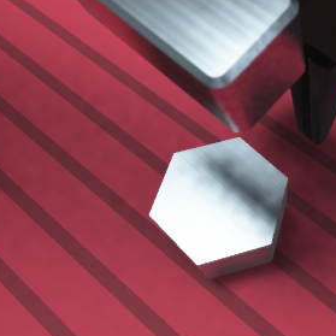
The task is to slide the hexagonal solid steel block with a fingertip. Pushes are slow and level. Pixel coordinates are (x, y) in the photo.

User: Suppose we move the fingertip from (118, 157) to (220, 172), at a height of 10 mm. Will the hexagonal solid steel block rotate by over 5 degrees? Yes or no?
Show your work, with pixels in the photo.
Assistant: In the photo, it goes mostly right.
The center of mass is at (224, 208). Projected to the push's height, it's at (225, 212).
The push's line passes above the center of mass.
Pushing right, above the center of mass, turns it clockwise.
Answer: Yes
